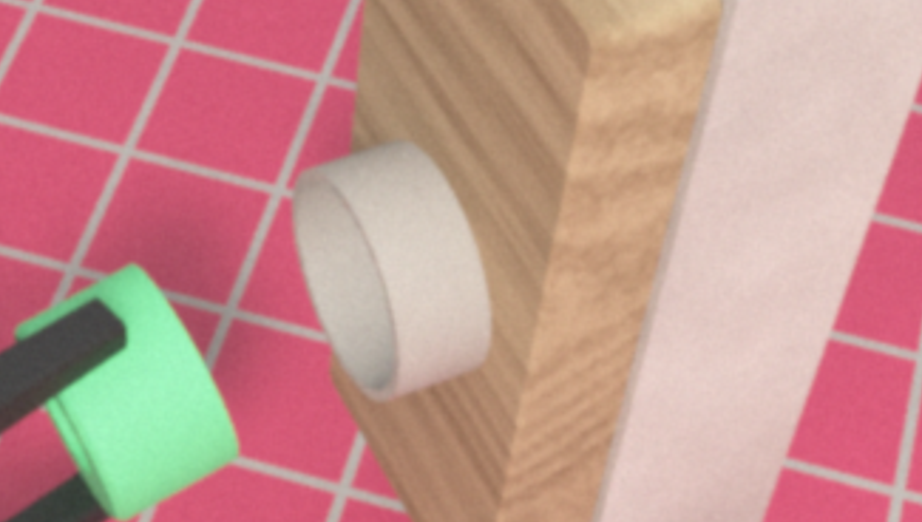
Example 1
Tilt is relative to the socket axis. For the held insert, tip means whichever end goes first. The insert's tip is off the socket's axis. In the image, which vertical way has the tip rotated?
Up
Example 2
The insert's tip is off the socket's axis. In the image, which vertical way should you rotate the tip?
Down
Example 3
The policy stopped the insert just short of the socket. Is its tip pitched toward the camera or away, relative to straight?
Its tip is pitched toward the camera.
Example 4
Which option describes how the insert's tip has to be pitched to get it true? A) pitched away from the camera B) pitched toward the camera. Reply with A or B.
A
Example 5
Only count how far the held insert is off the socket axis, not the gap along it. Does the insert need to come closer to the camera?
Yes.
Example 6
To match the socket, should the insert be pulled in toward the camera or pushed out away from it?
Pulled in
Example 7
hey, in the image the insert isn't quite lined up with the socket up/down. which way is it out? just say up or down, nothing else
down
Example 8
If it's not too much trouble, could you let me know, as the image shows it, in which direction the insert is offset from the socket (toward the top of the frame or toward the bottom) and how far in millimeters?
Toward the bottom of the frame, 3.0 mm
